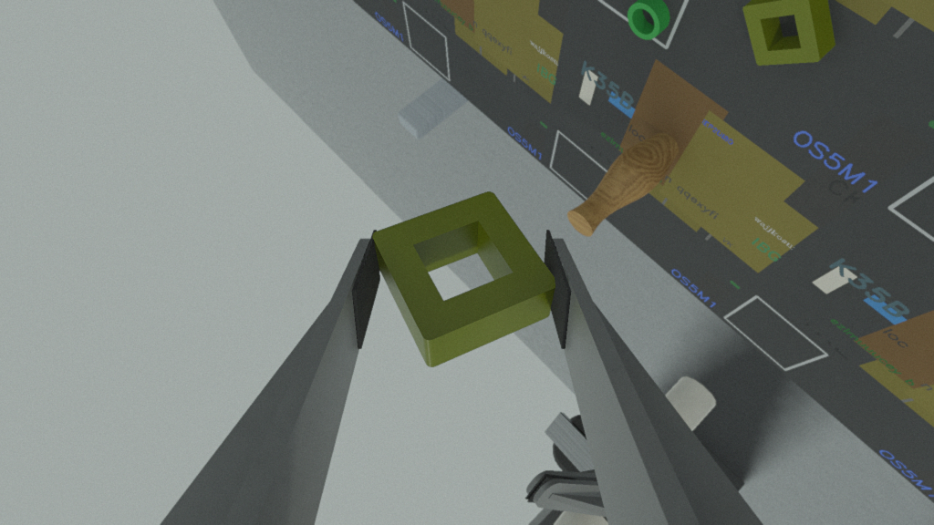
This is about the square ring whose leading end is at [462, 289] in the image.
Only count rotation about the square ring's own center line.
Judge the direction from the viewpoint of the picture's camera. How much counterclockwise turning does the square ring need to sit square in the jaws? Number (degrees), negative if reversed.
-26
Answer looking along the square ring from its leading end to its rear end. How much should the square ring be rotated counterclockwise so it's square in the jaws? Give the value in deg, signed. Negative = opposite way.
26
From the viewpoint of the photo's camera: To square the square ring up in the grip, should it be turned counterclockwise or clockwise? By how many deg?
26° clockwise
